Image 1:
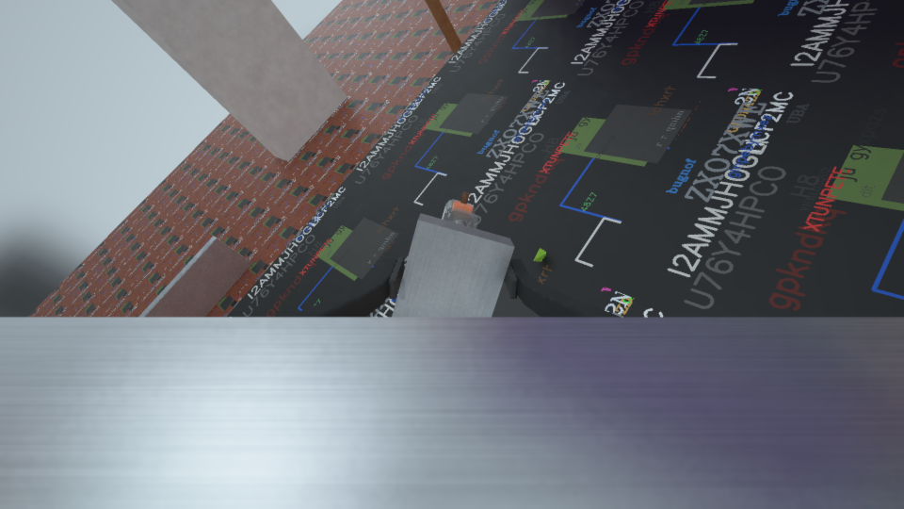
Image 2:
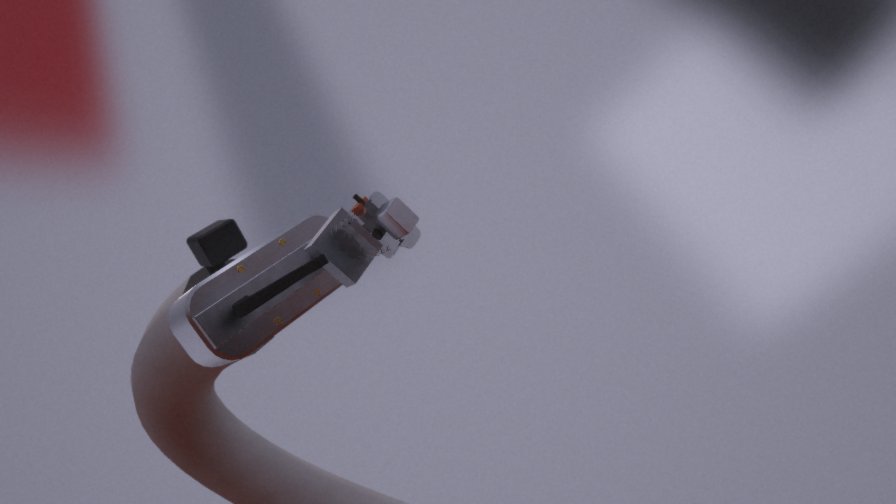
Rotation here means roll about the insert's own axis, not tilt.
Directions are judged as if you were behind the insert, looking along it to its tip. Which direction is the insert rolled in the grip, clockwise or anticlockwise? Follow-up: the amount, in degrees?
Clockwise, 16 deg
